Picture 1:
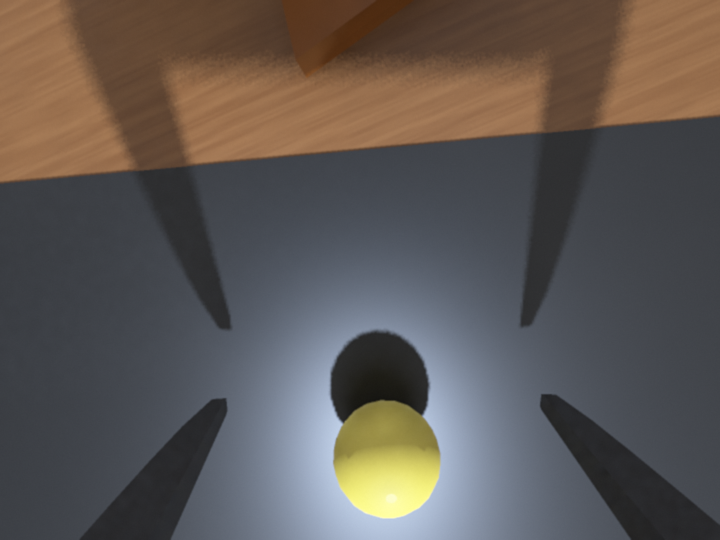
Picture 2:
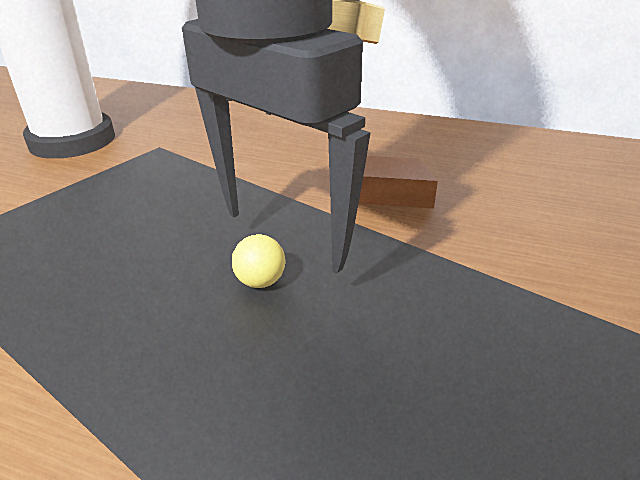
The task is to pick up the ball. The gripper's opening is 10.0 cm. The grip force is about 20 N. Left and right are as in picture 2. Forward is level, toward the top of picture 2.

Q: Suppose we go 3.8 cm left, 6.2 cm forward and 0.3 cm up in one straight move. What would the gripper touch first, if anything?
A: Nothing
